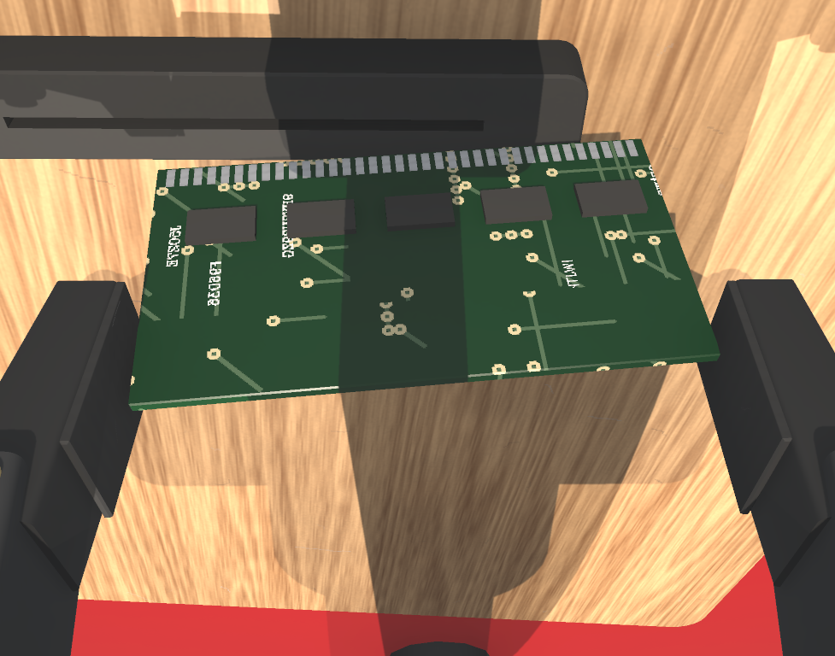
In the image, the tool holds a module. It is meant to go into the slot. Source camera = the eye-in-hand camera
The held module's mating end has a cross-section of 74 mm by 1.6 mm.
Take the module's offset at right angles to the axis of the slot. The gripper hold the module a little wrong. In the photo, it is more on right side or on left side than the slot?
Right side
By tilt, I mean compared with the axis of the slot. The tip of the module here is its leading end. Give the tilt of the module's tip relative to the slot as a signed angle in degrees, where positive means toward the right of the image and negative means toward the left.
-7°
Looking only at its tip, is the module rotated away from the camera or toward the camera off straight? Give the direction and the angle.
Toward the camera, 5°
